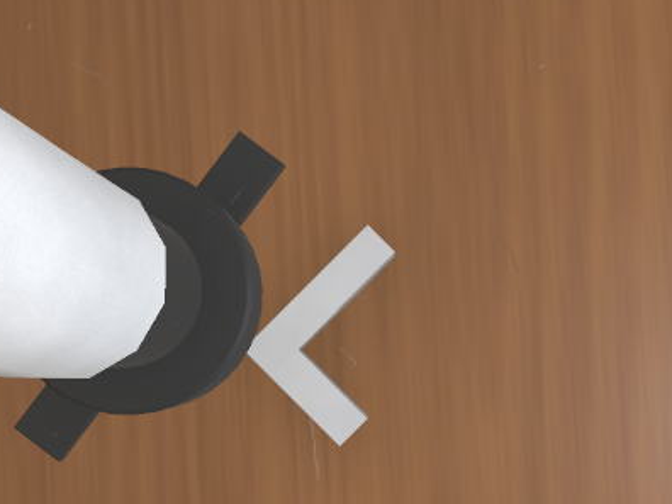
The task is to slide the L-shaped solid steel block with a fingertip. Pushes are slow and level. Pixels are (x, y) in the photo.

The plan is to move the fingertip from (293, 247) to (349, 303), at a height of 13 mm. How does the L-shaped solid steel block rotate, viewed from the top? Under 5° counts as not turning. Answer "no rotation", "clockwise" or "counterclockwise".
clockwise
